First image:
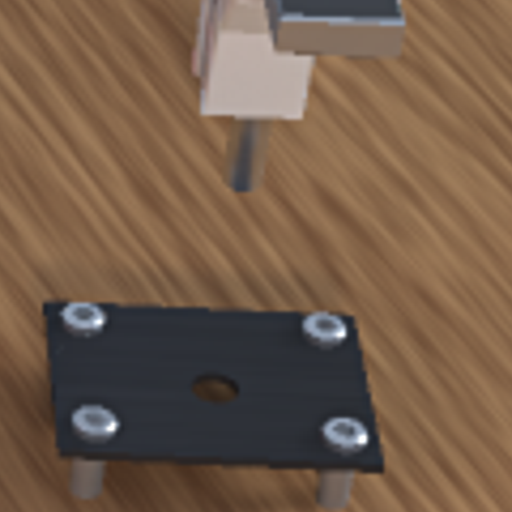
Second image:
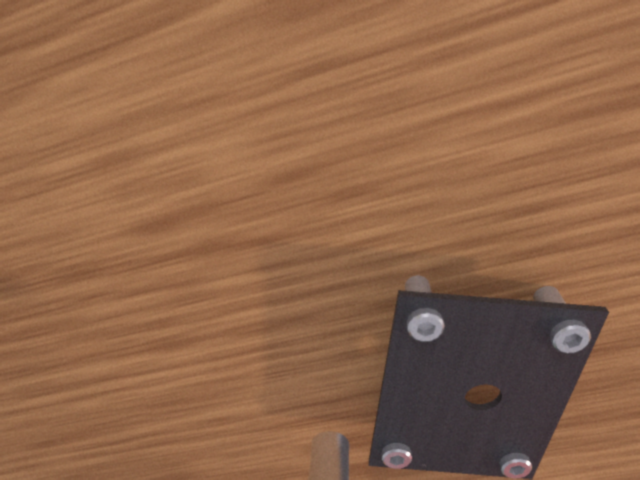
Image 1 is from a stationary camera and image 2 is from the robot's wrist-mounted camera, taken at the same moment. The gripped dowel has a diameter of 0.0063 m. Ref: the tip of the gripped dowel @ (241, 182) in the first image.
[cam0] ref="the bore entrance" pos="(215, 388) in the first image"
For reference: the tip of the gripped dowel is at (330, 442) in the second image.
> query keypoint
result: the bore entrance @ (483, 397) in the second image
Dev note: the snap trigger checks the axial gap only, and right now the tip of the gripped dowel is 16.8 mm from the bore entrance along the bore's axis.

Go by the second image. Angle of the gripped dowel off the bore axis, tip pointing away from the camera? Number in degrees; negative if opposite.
0
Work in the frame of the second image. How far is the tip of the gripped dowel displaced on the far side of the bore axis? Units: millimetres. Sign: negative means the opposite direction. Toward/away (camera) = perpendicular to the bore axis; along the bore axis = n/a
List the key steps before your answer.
The second image: tip at (330, 442), bore at (483, 397)
The first image: tip at (241, 182), bore at (215, 388)
Let g be the gap along the axis, d the offset away from the second image's camera, and s the offset to the right in the second image
s ≈ -28.4 mm
In the second image it looks 1.8 mm out along the axis: 0.76 g + 0.64 d + 0.11 s = 1.8
In the first image it looks 31.9 mm out along the axis: 0.8 g - 0.26 d - 0.54 s = 31.9
Solving: g = 16.7 mm, d = -12.2 mm
Final answer: -12.2
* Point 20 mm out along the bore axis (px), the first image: (233, 280)
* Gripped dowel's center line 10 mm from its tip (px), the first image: (250, 128)
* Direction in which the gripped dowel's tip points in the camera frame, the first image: [-0.04, 0.78, 0.62]
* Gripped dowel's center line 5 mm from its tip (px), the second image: (329, 470)
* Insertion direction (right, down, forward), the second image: [0.05, -0.50, 0.87]
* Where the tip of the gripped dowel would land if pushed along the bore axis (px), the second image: (333, 368)
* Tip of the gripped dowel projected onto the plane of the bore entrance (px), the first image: (226, 270)
